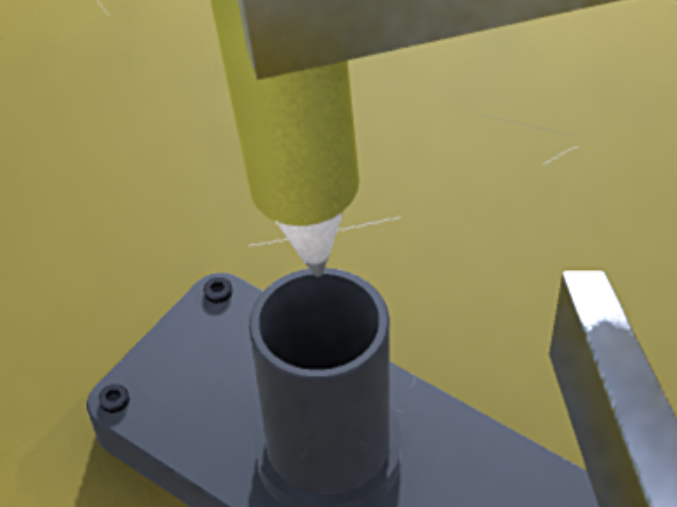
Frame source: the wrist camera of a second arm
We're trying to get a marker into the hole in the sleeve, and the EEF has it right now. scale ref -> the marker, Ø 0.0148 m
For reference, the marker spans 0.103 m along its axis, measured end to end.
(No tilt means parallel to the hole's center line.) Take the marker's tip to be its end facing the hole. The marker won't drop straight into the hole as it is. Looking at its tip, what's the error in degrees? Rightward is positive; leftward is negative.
+3°
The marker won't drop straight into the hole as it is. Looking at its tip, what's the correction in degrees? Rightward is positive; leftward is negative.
-3°
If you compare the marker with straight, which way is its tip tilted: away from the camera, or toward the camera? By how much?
Away from the camera, 3 degrees
